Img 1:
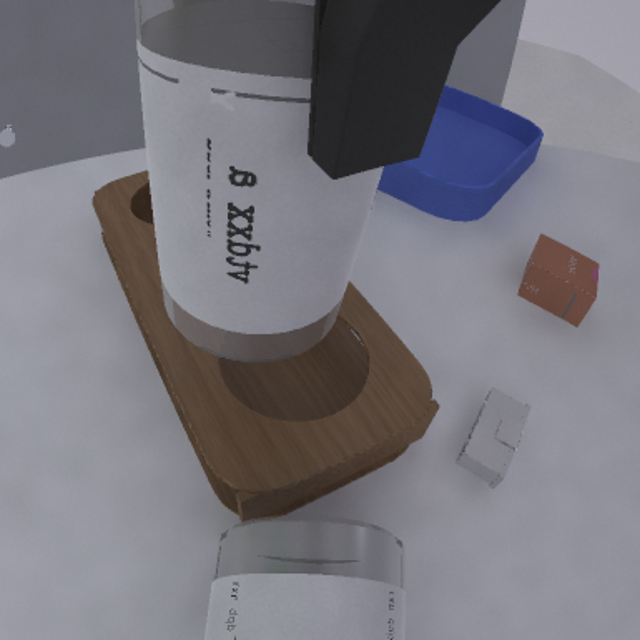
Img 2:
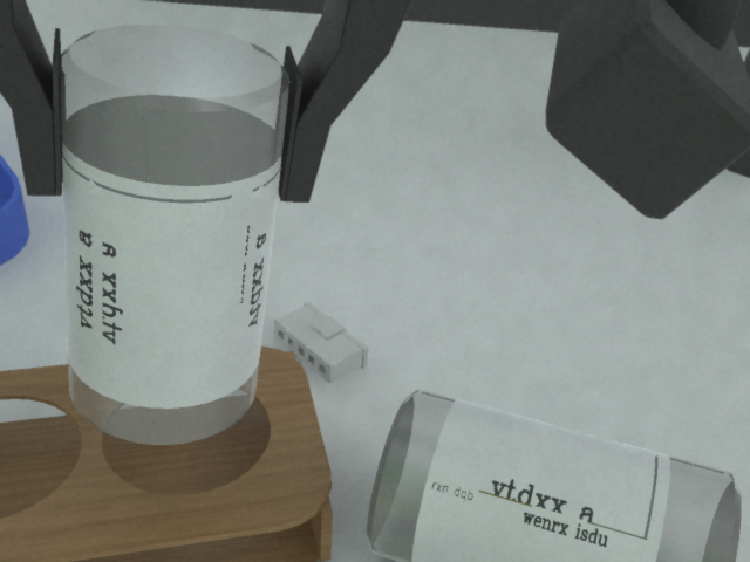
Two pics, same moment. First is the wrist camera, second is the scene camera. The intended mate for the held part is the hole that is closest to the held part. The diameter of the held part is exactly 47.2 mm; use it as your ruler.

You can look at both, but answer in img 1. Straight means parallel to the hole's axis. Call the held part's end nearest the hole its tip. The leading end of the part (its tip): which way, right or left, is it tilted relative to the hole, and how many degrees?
Left, 5°

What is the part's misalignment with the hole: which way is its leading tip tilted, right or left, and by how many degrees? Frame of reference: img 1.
Left, 5 degrees

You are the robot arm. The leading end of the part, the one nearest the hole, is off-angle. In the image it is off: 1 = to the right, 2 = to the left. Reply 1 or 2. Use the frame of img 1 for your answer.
2

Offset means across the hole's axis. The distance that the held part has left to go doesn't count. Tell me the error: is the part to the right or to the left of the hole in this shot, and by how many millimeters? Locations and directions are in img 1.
To the left, 13.0 millimeters

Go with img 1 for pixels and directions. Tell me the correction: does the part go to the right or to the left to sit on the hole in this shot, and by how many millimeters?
To the right, 13.0 millimeters

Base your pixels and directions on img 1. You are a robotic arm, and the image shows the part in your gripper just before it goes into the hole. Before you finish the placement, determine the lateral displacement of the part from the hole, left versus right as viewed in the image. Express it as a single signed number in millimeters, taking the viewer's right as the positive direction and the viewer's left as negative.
-13.0 mm

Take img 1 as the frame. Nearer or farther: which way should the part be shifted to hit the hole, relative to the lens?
Farther

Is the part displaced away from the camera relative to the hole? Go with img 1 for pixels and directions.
No

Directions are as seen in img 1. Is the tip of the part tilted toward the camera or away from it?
away

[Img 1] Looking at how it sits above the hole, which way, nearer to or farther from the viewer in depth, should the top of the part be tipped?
Away from the viewer

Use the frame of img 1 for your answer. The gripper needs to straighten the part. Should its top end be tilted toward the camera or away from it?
away
